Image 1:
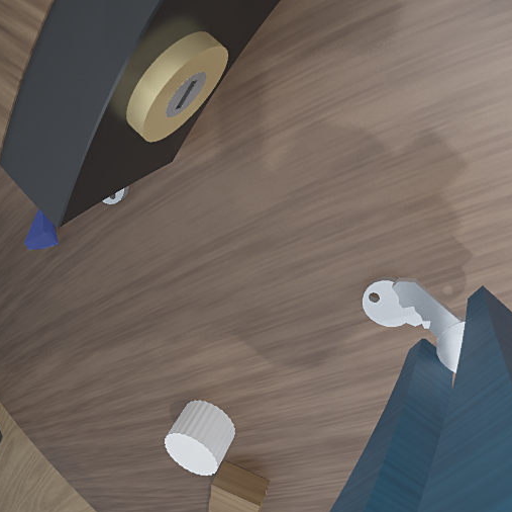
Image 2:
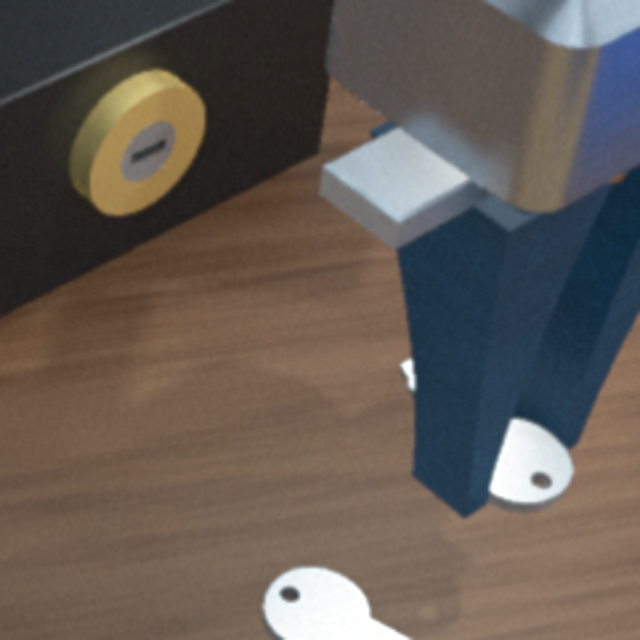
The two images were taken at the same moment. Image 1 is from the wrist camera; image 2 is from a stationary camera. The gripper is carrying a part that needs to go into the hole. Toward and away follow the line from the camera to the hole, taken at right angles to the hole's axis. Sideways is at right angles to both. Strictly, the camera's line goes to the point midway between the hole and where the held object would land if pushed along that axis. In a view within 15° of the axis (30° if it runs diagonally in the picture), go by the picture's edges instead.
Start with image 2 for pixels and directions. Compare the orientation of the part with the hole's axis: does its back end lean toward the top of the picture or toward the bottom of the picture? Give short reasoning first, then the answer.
Leading end at (405, 366)
30 mm back along its center line: (524, 473)
If it were straight, that would be at (528, 466)
The difference has a component of 7.7 px toward the bottom of the picture
At about 5.79 px/mm, that's 7.7 / 5.79 = 1.3 mm
Its back end leans asin(1.3 / 30) = 2° that way, so its leading end points toward the top of the picture
Answer: down
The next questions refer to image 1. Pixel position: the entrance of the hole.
(186, 94)
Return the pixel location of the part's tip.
(395, 282)
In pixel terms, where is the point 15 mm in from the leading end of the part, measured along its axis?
(437, 318)
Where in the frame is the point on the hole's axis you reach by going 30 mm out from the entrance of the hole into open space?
(269, 169)
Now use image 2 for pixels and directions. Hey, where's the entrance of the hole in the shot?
(148, 151)
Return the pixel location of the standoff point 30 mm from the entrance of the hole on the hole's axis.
(249, 233)
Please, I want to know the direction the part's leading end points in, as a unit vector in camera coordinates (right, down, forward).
[-0.61, -0.57, 0.55]
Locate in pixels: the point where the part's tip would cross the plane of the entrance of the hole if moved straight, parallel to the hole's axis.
(145, 153)
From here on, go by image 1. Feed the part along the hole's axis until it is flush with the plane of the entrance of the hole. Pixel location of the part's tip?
(184, 97)
